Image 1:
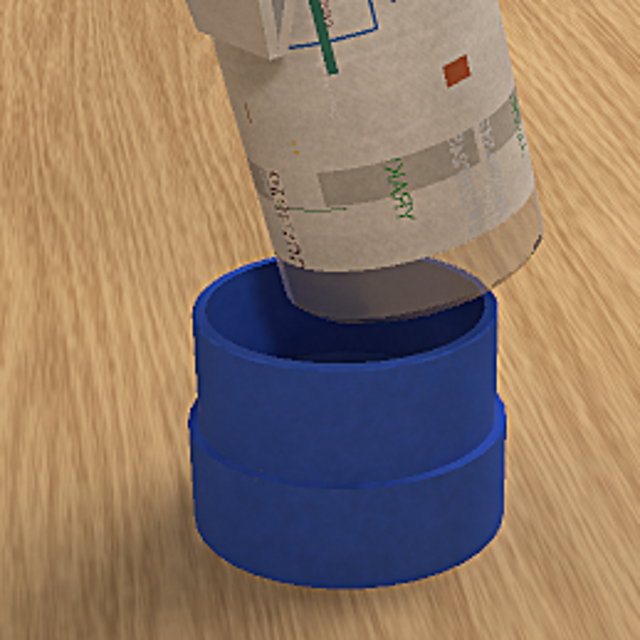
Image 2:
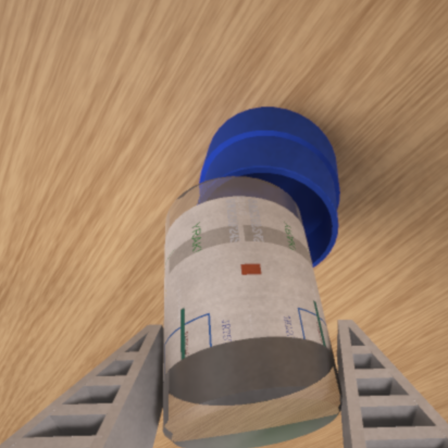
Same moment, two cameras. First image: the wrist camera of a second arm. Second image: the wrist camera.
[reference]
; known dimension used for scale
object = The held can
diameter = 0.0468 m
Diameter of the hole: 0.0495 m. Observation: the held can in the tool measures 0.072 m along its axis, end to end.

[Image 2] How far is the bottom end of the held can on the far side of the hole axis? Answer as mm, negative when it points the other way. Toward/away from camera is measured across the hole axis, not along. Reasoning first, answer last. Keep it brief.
Image 2: leading end at (235, 224), hole at (267, 230)
Image 1: leading end at (415, 265), hole at (345, 304)
Let g be the gap along the axis, d the offset away from image 2's camera, and s the offset to the right in image 2
s ≈ -11.9 mm
In image 2 it looks -0.8 mm out along the axis: 0.63 g + 0.77 d + 0.05 s = -0.8
In image 1 it looks 6.6 mm out along the axis: 0.92 g + 0.31 d - 0.23 s = 6.6
Solving: g = 5.9 mm, d = -5.1 mm
=> -5.1

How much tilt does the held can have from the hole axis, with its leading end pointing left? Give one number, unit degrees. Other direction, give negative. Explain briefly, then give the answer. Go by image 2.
Leading end at (235, 224)
50 mm back along its center line: (250, 351)
If it were straight, that would be at (215, 340)
The difference has a component of 35.6 px right
At about 3.62 px/mm, that's 35.6 / 3.62 = 9.8 mm
Its rear end leans asin(9.8 / 50) = 11° that way, so its leading end points left
=> 11

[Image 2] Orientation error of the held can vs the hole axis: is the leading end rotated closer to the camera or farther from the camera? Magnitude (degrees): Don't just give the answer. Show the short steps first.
If it were straight, the held can would be seen about 39° from end-on
It's seen about 47° from end-on
Its rear end leans 47 - 39 = 8° farther from the camera, so its leading end points closer to the camera
=> 8° closer
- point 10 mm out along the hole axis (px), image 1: (344, 250)
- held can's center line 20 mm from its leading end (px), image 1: (389, 158)
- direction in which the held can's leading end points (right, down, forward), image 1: [0.24, 0.79, 0.56]
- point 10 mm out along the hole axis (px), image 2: (266, 248)
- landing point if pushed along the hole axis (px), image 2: (237, 214)
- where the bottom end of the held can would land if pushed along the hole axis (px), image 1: (415, 296)

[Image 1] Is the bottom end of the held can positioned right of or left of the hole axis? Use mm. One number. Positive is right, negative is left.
12.6

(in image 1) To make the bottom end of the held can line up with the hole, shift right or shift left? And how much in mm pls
12.6 mm left

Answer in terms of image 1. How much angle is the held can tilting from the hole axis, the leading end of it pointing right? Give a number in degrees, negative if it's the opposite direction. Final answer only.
13

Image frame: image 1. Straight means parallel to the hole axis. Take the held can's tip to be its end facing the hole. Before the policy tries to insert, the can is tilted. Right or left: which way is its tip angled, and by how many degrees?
Right, 13 degrees
